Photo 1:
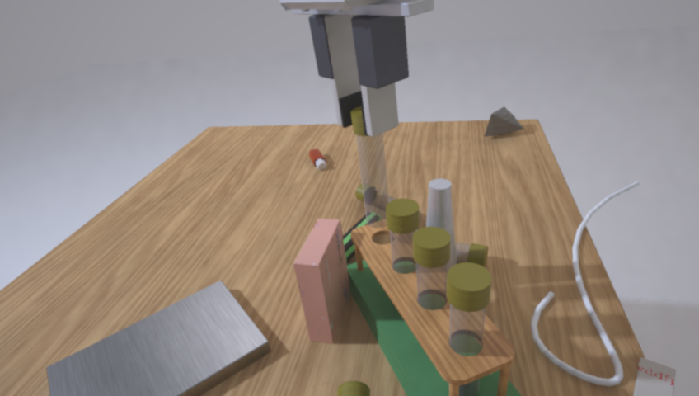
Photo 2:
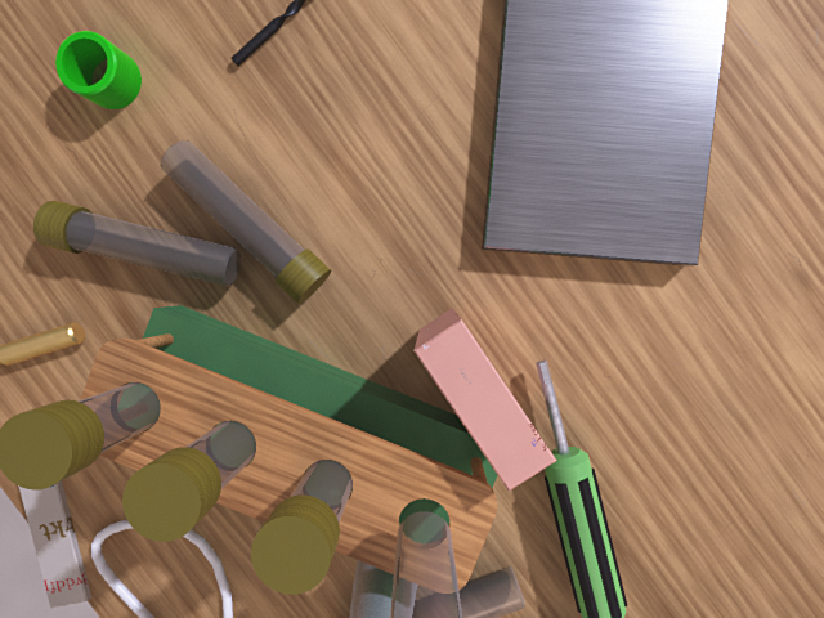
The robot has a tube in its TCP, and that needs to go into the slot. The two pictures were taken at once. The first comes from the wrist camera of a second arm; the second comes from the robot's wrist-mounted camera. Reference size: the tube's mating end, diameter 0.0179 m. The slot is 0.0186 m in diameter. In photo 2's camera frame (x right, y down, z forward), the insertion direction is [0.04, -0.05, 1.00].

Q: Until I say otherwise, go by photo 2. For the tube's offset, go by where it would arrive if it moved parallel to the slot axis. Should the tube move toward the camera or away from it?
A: away
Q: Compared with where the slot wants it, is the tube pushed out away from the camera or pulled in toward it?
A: Pulled in
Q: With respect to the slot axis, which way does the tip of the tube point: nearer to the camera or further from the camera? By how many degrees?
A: 0°
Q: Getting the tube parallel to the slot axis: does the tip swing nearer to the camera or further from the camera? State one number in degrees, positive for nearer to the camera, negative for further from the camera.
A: 0
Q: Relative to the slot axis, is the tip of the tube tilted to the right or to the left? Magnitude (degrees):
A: 2° left
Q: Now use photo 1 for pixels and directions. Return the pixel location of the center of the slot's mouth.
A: (383, 237)
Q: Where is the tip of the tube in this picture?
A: (378, 221)
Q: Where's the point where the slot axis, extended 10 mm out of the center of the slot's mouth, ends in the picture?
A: (382, 226)
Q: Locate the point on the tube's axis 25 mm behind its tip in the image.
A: (375, 192)
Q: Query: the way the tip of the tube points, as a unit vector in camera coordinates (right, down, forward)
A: [0.12, 0.87, 0.48]
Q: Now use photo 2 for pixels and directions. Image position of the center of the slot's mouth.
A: (424, 523)
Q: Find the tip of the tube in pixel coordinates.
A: (424, 536)
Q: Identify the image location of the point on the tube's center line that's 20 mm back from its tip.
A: (425, 571)
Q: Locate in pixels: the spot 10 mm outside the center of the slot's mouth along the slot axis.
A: (423, 537)
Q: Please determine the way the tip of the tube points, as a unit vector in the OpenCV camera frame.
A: [0.01, -0.06, 1.00]
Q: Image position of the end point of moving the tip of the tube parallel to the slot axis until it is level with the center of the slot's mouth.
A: (425, 514)
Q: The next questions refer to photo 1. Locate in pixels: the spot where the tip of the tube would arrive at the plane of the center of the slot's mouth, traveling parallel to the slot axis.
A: (380, 239)
